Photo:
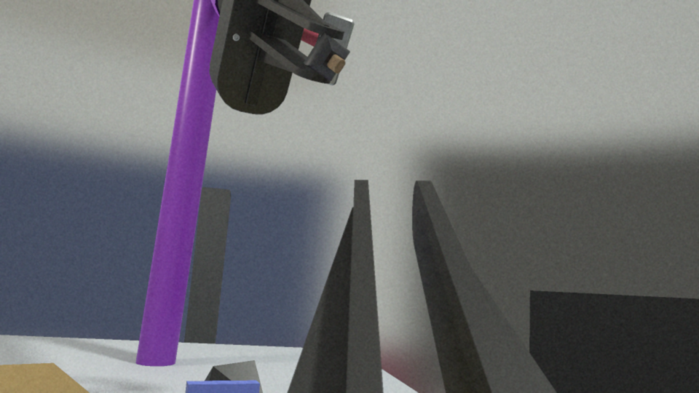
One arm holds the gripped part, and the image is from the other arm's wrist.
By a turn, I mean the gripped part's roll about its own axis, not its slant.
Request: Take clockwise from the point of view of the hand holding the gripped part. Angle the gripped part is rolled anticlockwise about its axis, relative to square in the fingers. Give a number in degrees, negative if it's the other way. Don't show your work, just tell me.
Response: 18
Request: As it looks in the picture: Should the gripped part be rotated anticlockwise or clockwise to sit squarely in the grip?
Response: anticlockwise
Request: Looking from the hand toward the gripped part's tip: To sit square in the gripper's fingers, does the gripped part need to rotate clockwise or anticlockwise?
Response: clockwise
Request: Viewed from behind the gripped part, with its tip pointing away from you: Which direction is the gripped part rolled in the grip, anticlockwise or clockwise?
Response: anticlockwise
